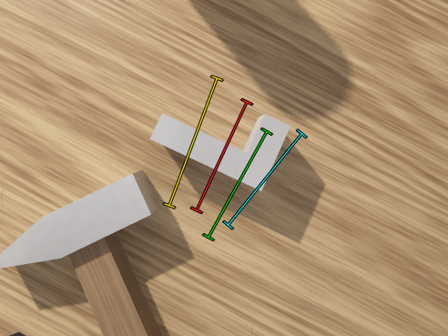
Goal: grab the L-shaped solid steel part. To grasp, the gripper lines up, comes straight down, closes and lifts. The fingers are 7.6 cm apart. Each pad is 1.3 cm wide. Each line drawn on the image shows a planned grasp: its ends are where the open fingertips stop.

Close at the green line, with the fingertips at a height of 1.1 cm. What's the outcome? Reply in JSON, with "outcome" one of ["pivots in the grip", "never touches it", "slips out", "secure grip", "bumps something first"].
{"outcome": "bumps something first"}
